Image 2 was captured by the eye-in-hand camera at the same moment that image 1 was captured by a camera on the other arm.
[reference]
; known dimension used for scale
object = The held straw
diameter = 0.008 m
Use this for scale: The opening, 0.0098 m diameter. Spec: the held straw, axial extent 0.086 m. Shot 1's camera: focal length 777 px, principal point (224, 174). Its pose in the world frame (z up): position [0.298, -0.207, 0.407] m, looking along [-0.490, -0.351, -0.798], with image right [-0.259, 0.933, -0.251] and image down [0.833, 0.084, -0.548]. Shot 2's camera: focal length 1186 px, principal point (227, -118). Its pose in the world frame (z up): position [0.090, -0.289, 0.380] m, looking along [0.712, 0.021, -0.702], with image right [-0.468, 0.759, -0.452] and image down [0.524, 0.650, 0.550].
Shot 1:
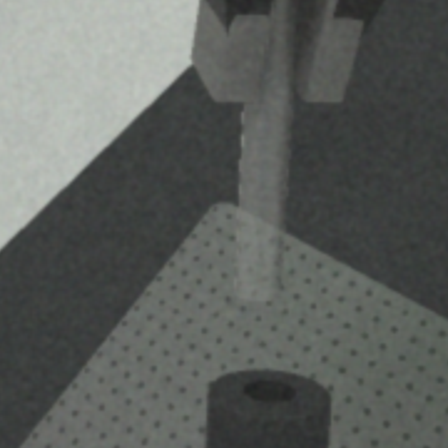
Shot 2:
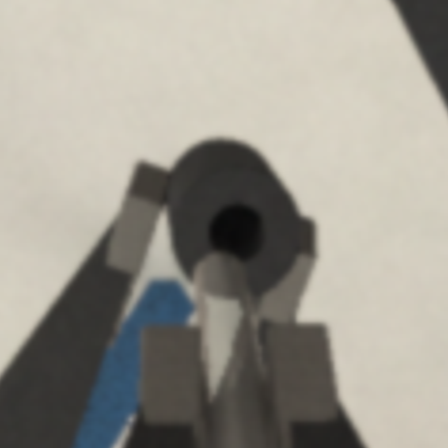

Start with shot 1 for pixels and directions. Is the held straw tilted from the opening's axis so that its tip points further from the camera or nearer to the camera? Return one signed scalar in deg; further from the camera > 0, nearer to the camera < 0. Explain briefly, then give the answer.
If it were straight, the held straw would be seen about 75° from end-on
It's seen about 69° from end-on
Its back end leans 75 - 69 = 6° nearer to the camera, so its tip points further from the camera
Answer: 6
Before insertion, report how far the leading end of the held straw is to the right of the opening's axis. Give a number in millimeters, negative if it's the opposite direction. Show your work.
Tip at (257, 292), opening at (269, 391)
Gap along the axis ≈ 18.8 mm
Pushed straight in, it lands at (251, 398)
Its miss has a component of 17.7 px to the left
Scale that way ≈ 5.7 px/mm
Offset = 17.7 / 5.7 = 3.1 mm
Answer: -3.1
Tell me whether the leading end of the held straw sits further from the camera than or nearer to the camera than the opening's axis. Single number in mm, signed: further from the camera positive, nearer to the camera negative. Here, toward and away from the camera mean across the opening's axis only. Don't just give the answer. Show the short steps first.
Shot 1: tip at (257, 292), opening at (269, 391)
Shot 2: tip at (219, 278), opening at (237, 233)
Let g be the gap along the axis, d the offset away from shot 1's camera, and s the offset to the right in shot 1
s ≈ -3.1 mm
In shot 1 it looks 16.0 mm out along the axis: 0.93 g + 0.37 d = 16.0
In shot 2 it looks 4.9 mm out along the axis: 0.24 g - 0.67 d + 0.7 s = 4.9
Solving: g = 18.7 mm, d = -3.8 mm
Answer: -3.8
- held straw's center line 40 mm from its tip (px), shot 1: (271, 56)
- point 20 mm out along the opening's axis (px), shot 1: (275, 281)
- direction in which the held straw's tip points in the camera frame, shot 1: [-0.05, 0.98, 0.21]
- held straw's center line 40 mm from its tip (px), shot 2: (234, 402)
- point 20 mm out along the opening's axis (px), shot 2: (249, 263)
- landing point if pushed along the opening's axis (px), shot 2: (210, 248)
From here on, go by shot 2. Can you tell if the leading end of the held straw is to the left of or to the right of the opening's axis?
left
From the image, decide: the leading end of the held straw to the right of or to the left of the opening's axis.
left
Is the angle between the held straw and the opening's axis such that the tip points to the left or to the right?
right
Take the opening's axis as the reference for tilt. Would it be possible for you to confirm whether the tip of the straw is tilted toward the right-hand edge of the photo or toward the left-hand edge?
It is tilted toward the right-hand edge.
